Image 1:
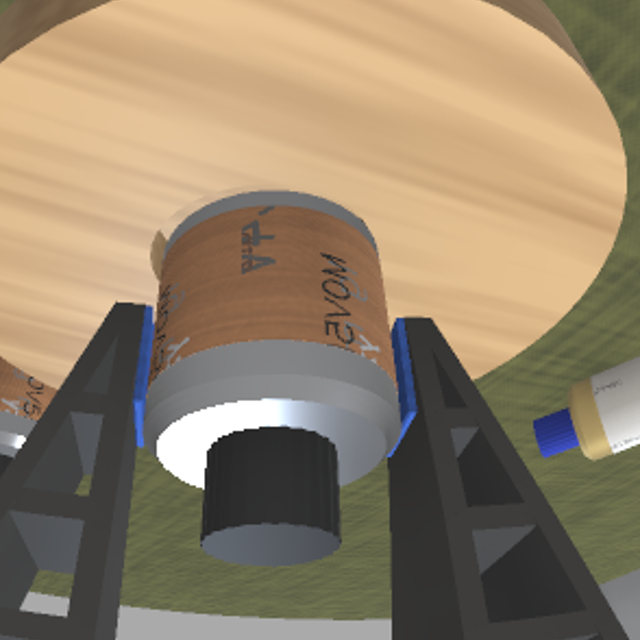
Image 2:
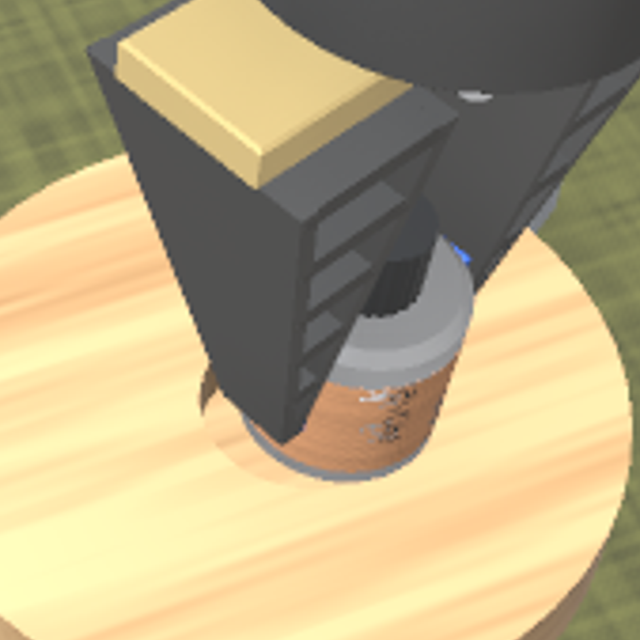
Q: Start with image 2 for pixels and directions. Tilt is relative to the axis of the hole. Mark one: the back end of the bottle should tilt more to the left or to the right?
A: left
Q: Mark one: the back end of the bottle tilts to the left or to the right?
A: right
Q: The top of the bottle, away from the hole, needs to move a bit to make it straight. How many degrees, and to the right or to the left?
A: 5° to the left
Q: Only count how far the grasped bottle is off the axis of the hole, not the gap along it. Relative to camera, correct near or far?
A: Far
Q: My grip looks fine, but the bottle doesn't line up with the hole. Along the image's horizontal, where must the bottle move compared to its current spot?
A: To the left of it.
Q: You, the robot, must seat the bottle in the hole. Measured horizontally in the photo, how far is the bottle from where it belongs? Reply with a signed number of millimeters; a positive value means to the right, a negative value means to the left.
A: +4.5 mm
